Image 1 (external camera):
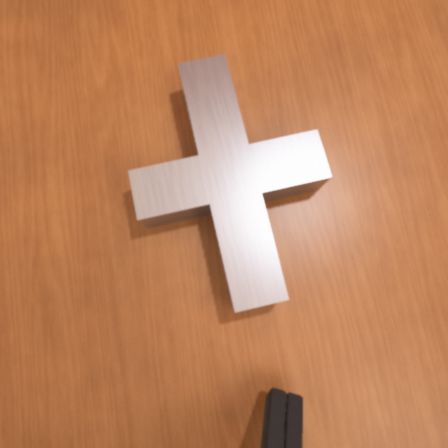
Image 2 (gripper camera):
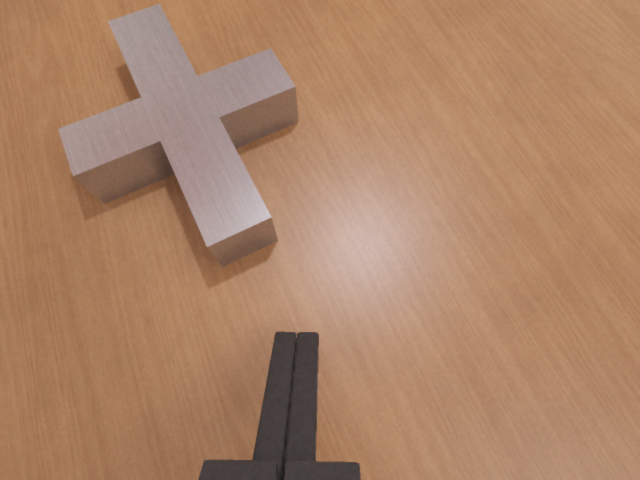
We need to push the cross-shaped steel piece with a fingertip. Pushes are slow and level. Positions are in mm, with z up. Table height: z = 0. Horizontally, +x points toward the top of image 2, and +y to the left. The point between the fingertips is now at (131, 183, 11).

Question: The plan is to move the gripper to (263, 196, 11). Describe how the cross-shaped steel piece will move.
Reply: It slides, and turns counterclockwise by about 45° (seen from above).
